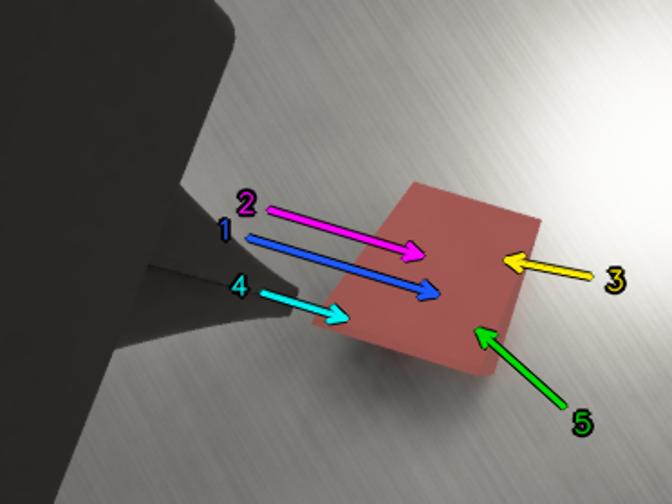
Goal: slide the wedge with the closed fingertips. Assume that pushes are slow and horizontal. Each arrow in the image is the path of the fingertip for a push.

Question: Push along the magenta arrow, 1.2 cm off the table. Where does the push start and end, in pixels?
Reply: From (269, 210) to (420, 255)

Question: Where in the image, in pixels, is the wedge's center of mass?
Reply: (438, 294)

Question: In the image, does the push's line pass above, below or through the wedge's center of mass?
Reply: Above it

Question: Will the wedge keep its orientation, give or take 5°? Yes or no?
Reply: No
